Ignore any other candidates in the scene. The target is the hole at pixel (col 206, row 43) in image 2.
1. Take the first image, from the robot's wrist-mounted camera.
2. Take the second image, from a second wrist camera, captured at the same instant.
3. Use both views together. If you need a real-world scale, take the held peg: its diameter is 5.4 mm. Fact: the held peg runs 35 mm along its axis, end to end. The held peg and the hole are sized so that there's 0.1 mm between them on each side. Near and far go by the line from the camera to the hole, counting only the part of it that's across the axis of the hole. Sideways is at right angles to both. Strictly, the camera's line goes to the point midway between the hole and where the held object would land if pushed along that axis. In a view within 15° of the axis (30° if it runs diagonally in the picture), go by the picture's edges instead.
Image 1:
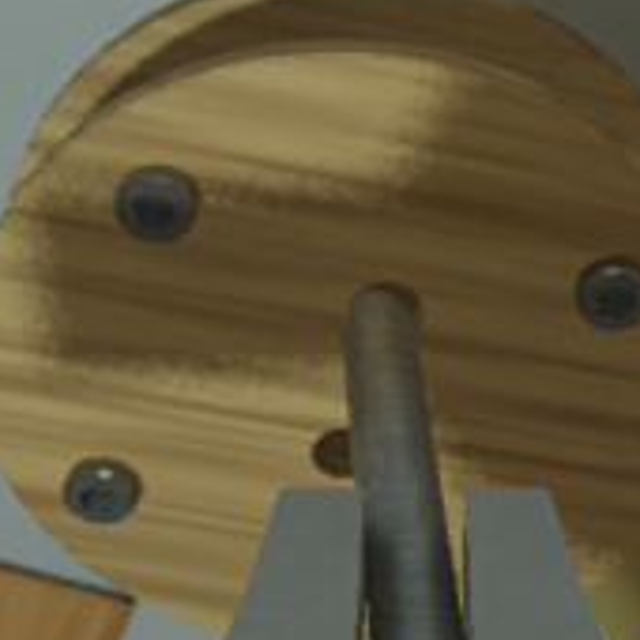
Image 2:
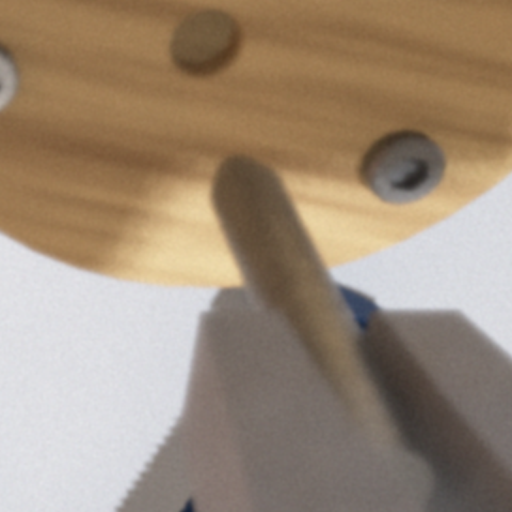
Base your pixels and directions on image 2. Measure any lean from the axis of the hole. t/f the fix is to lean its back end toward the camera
false

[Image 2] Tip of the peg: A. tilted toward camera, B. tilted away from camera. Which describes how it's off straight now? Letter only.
B

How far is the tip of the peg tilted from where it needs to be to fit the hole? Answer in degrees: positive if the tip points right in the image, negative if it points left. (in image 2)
+4°

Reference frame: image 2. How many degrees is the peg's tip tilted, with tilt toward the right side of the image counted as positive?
4°

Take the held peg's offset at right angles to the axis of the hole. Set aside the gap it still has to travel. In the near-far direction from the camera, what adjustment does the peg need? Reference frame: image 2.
Move it nearer the camera.

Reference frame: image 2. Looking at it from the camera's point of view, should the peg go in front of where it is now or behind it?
front

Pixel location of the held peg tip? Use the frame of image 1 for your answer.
[375, 307]

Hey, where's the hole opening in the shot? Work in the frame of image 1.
[386, 313]

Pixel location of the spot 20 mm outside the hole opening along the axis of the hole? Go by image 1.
[382, 491]

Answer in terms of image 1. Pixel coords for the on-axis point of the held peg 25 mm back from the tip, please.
[407, 563]

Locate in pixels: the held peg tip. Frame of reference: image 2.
[236, 173]

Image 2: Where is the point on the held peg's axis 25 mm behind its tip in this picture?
[329, 372]

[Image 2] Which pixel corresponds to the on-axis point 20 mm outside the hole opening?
[299, 167]

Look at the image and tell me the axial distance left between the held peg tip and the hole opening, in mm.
8.5 mm

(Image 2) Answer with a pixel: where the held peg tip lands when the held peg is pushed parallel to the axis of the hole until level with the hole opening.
[202, 121]

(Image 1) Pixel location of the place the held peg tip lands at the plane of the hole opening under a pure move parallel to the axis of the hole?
[377, 241]
